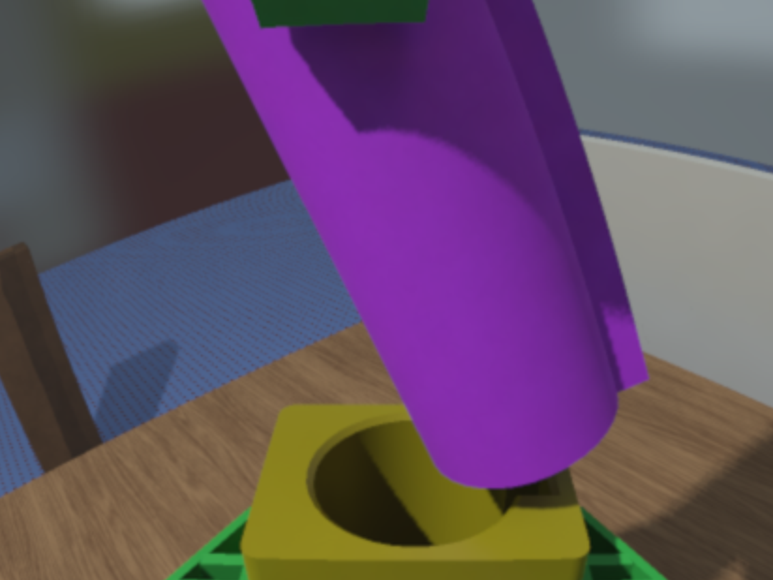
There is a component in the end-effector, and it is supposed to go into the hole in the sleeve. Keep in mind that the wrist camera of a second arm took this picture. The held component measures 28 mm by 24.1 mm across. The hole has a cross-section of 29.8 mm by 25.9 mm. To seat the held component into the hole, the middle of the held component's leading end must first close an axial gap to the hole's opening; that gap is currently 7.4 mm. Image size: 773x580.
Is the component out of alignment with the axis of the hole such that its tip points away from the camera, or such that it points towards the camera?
away

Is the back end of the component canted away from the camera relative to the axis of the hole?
no

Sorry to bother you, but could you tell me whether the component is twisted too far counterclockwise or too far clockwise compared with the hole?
Counterclockwise

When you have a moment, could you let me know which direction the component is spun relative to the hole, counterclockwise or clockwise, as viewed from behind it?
Counterclockwise

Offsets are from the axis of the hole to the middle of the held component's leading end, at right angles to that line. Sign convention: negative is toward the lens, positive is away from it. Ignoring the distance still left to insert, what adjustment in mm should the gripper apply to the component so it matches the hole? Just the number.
-2.1

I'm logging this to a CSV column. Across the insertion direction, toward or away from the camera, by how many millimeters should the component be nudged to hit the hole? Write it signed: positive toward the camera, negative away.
2.1

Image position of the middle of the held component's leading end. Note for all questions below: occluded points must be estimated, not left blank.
[521, 417]

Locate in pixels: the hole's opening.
[415, 471]

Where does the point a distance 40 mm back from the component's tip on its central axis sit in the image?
[392, 104]

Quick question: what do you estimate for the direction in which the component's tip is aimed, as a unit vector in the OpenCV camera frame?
[0.38, 0.75, 0.55]

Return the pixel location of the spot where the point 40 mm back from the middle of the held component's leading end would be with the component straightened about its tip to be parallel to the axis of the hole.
[546, 78]

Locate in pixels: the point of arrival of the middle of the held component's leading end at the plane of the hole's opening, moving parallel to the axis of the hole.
[517, 466]
